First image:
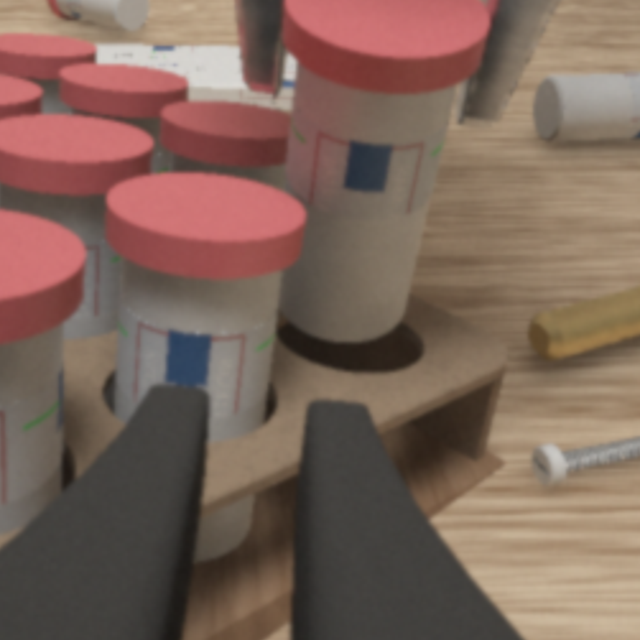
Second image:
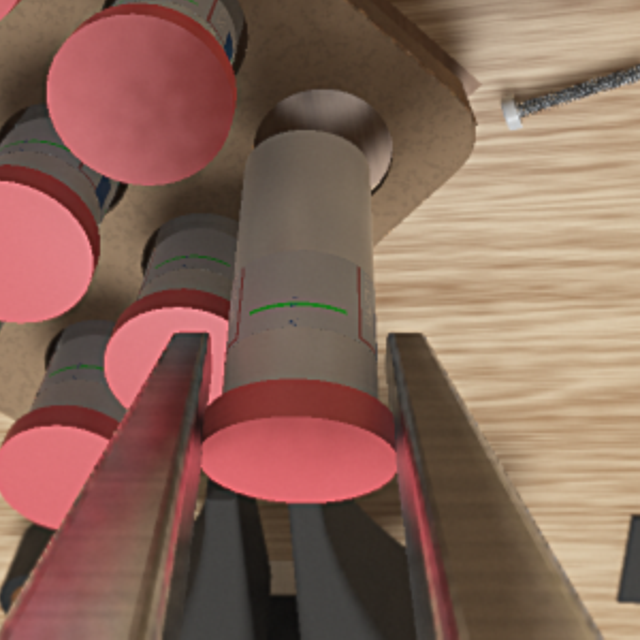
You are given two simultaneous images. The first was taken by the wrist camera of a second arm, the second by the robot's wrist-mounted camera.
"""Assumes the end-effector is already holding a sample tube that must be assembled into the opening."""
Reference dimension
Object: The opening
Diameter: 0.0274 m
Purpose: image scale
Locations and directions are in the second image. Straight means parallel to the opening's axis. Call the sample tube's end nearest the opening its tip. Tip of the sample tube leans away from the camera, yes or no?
No

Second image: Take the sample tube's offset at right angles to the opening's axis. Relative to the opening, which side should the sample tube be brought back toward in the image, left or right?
Right
